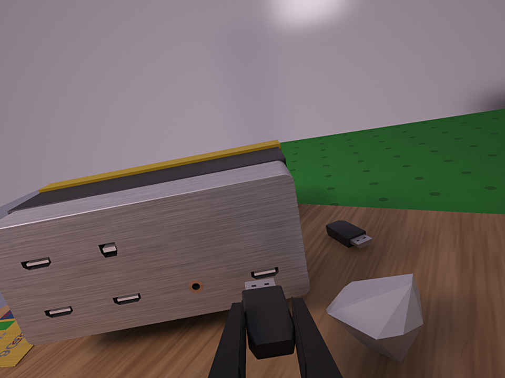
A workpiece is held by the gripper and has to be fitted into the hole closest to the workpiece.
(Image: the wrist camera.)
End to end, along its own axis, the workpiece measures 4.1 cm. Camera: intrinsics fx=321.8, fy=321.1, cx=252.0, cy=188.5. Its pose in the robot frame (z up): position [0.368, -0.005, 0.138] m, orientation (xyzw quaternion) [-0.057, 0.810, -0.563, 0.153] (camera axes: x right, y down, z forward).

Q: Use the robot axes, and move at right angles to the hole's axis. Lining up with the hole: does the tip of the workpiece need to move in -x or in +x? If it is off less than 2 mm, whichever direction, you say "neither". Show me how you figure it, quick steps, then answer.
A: Move right ≈ 3.5 mm, along [-0.95, -0.32, -0.06]
Move away from the camera ≈ 2.6 mm, along [0.06, 0.02, -1.00]
x: 3.5 × -0.95 + 2.6 × 0.06 = -3.2 mm
Final answer: -x
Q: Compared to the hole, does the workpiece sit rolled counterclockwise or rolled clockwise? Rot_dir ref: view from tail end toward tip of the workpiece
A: Clockwise
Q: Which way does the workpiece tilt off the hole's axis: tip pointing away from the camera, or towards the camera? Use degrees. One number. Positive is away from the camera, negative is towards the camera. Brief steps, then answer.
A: If it were straight, the workpiece would be seen about 35° from end-on
It's seen about 36° from end-on
Its tail end leans 36 - 35 = 1° away from the camera, so its tip points towards the camera
Final answer: -1
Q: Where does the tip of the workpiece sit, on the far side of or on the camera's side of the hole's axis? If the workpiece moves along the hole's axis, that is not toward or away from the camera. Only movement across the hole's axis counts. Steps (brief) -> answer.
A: Tip at [259, 283], hole at [264, 273]
Gap along the axis ≈ 11.8 mm
Pushed straight in, it lands at [257, 270]
Its miss has a component of 4.3 px towards the camera
Scale that way ≈ 1.65 px/mm
Offset = 4.3 / 1.65 = 2.6 mm
Final answer: Camera's side
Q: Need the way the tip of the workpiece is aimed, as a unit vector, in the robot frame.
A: [0.38, -0.92, 0.02]
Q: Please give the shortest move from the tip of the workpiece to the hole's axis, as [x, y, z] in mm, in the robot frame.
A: [-3.1, -1.0, -2.9]
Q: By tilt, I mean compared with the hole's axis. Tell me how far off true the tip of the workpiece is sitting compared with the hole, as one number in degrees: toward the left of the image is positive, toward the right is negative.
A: 4°
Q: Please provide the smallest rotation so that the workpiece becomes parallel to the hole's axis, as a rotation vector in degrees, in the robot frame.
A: [1, 0, -4]
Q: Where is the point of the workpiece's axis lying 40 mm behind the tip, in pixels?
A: [274, 347]
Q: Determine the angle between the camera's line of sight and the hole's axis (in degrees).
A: 34 deg
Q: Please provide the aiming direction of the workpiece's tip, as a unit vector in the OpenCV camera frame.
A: [-0.12, -0.32, 0.94]
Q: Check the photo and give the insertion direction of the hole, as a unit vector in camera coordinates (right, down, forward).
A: [-0.05, -0.32, 0.95]
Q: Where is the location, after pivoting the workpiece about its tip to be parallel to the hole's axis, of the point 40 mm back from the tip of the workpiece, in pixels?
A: [266, 347]
